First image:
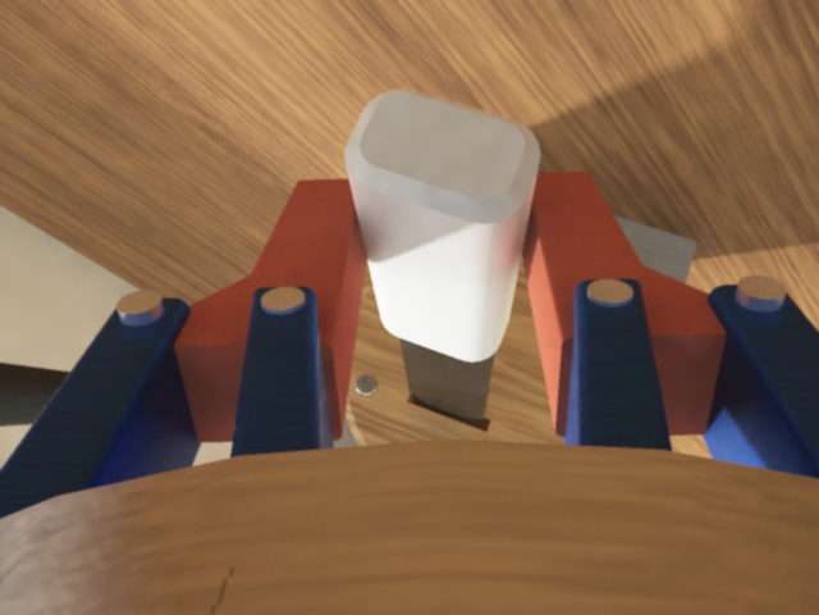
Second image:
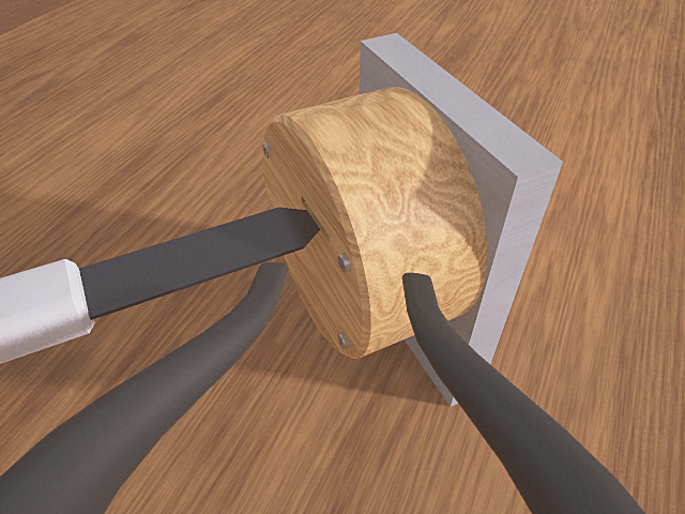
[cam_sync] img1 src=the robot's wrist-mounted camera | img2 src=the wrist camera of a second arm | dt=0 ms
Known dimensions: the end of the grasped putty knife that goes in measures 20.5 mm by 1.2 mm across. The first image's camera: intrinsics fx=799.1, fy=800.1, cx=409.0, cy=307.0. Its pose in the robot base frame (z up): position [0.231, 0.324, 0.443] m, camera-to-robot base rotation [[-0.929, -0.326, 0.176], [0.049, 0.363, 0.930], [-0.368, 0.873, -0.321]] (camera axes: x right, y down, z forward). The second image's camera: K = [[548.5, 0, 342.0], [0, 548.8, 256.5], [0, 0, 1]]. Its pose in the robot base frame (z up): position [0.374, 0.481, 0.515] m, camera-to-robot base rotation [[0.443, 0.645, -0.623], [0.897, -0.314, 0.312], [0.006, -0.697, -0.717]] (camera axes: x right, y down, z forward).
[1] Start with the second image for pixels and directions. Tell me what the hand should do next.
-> It's lined up and straight, so guide it straight in.

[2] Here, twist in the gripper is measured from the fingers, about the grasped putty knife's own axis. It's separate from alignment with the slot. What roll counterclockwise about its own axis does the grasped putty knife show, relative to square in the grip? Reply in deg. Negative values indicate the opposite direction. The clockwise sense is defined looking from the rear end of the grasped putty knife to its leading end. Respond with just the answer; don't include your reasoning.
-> -22
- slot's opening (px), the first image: (448, 410)
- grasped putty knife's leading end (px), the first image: (447, 410)
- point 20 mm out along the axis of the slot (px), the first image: (448, 391)
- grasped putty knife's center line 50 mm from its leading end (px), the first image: (445, 352)
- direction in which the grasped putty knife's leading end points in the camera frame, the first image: [0.05, 0.36, 0.93]
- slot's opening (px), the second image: (315, 219)
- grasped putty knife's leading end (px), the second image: (313, 219)
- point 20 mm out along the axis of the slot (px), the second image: (257, 237)
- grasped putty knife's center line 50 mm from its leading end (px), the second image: (159, 269)
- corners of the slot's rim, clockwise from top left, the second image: (301, 194), (330, 236), (330, 244), (301, 202)
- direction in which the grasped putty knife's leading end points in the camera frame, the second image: [0.90, -0.31, 0.31]
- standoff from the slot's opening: 0.001 m
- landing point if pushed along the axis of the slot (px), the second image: (315, 219)
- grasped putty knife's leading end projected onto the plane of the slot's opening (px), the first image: (447, 411)
